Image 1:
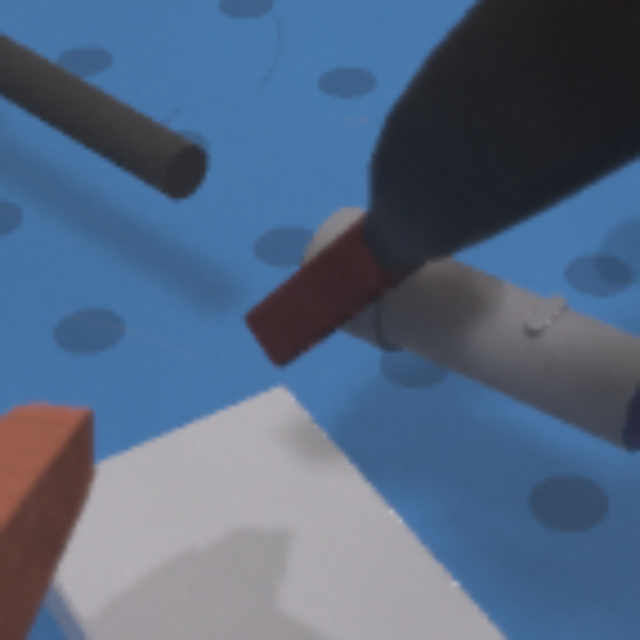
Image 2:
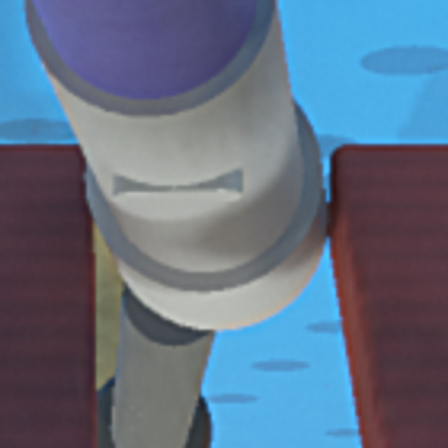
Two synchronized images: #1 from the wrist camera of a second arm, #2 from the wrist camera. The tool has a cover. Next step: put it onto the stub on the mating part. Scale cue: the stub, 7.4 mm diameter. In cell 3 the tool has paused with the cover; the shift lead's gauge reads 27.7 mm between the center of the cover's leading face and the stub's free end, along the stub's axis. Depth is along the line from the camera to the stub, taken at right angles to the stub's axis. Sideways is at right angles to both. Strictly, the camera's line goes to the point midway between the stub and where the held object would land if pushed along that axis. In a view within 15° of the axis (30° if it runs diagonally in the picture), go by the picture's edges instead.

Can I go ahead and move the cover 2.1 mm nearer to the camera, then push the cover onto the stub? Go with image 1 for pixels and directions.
Not yet. That move goes the wrong way. Swing the cover's back end 6° toward the bottom of the picture and 5° nearer to the camera, pivoting on its leading end. Move the cover 2.1 mm further from the camera. Then push it straight on.
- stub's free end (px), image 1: (185, 172)
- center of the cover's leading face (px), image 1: (332, 261)
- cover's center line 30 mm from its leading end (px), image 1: (554, 359)
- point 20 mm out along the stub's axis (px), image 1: (297, 237)
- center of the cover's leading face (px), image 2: (217, 219)
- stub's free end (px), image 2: (173, 294)
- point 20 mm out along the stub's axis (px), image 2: (185, 227)
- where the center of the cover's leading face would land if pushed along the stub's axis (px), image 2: (196, 314)
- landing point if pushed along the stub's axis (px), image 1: (175, 168)
